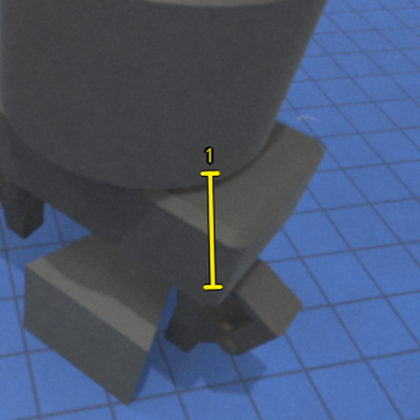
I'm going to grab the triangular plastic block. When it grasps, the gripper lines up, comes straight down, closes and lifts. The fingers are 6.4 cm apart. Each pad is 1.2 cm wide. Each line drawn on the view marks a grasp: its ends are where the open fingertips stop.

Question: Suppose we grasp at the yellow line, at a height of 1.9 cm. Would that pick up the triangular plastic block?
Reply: No
